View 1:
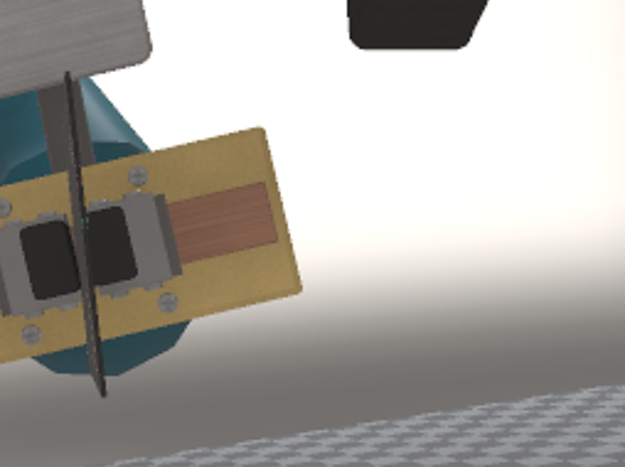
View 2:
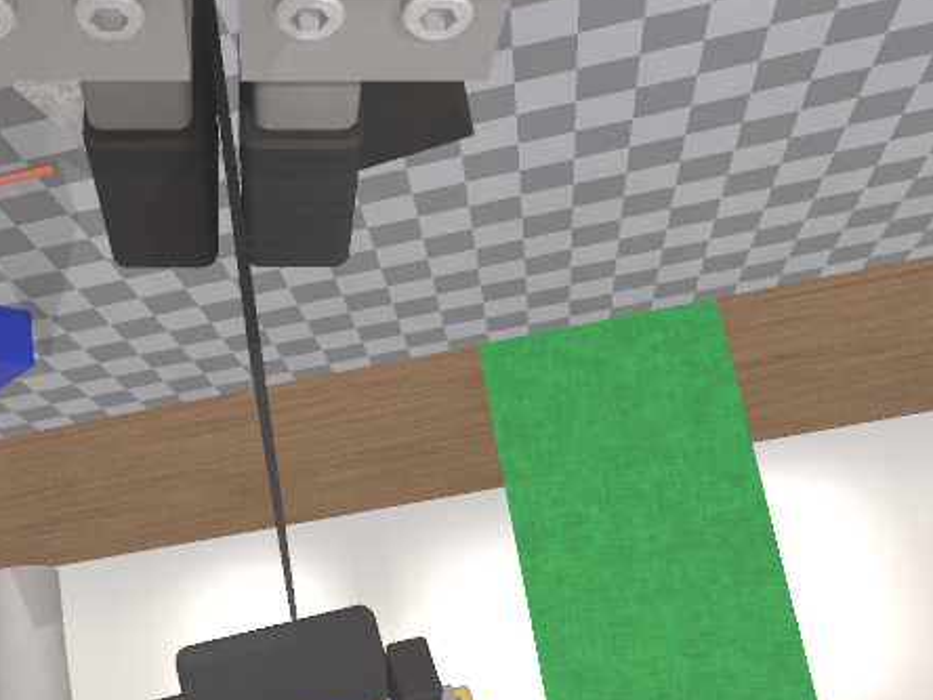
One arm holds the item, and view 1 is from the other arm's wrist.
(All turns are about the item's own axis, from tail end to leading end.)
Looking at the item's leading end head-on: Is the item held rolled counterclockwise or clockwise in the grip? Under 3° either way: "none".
Clockwise
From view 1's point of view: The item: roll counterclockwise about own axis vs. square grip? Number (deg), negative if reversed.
-7
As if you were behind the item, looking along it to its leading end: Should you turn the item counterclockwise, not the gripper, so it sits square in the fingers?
No
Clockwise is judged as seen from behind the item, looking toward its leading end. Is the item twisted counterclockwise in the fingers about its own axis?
Yes
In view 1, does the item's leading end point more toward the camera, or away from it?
Toward
